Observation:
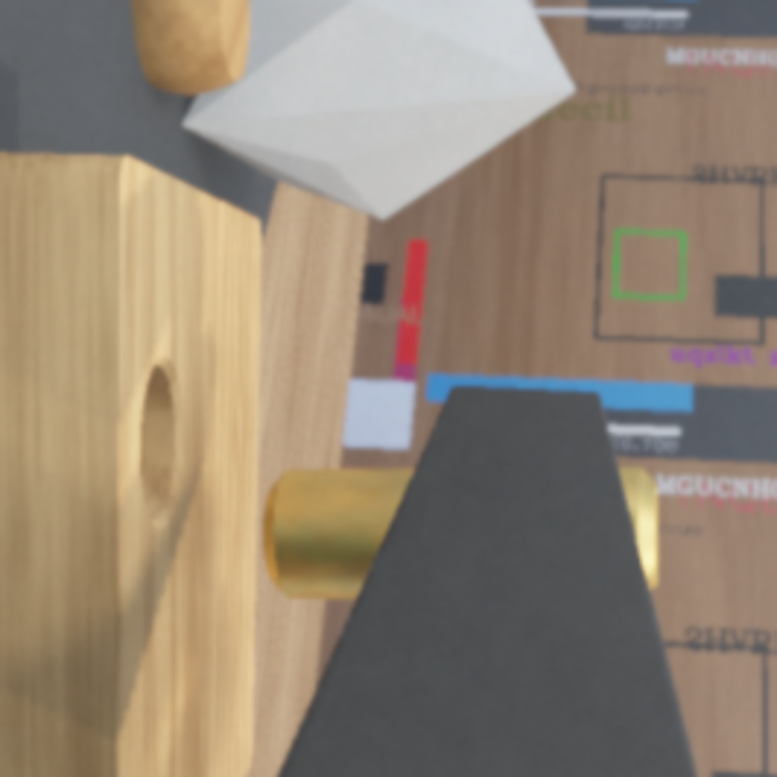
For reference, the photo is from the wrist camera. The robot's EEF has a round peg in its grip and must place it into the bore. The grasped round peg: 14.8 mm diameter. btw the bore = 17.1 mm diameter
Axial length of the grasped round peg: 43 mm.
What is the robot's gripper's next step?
Swing the round peg's rear end 3° toward the bottom of the picture and 4° further from the camera, pivoting on its tip. Move the round peg 9.6 mm toward the top of the picture and 6.3 mm nearer to the camera. Then guide it straight in.
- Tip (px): (276, 534)
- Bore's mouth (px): (163, 443)
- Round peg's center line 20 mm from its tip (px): (449, 534)
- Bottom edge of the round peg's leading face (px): (276, 584)
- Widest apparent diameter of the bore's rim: 155 px
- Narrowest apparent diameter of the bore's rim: 40 px
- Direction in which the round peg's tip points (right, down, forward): [-0.99, -0.01, 0.14]
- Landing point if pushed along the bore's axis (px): (175, 529)
